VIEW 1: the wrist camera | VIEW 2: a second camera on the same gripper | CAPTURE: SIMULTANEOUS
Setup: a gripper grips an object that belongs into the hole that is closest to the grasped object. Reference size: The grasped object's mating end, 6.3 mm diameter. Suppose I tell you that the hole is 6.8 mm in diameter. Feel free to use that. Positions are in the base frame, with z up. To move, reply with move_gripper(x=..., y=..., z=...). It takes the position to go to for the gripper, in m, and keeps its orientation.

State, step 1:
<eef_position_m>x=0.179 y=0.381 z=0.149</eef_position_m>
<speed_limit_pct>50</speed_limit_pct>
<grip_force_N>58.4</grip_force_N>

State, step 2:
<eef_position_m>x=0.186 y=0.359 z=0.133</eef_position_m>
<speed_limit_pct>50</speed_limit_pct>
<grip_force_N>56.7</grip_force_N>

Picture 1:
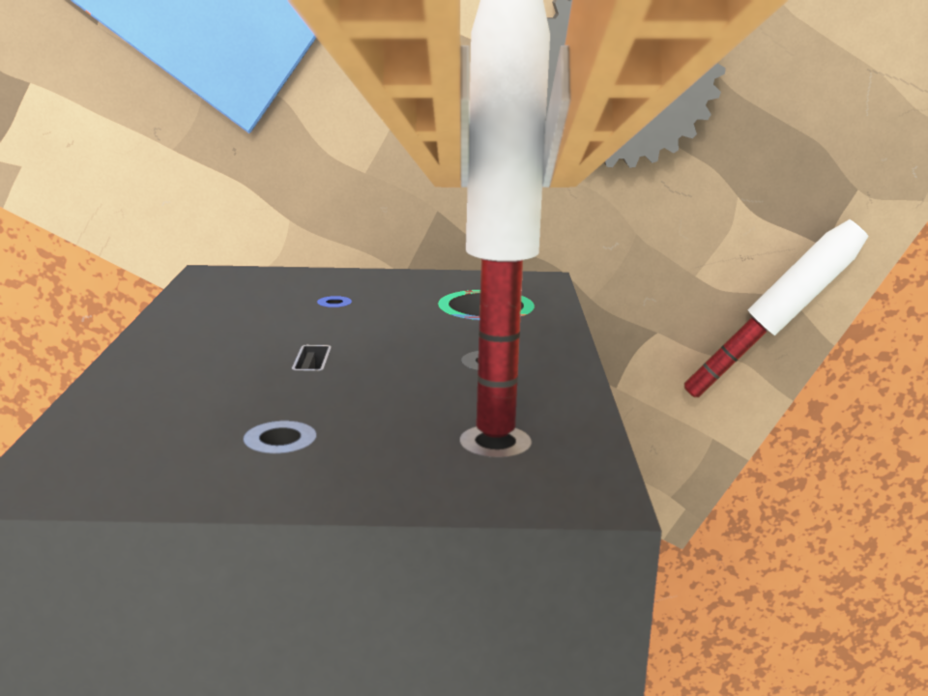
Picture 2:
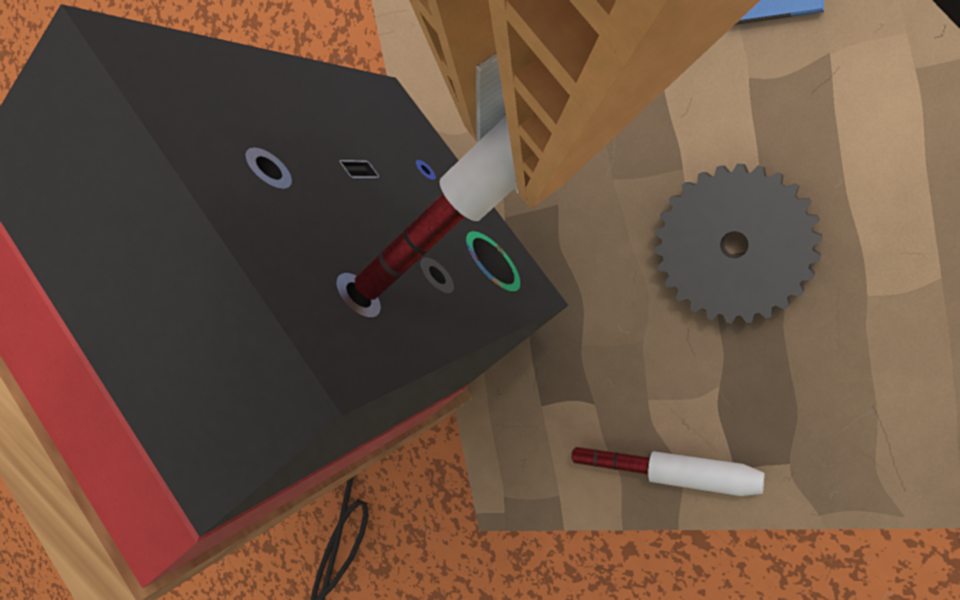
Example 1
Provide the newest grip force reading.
56.7 N

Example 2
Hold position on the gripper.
move_gripper(x=0.186, y=0.359, z=0.133)

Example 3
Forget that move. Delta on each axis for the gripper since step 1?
x=0.007 y=-0.022 z=-0.016
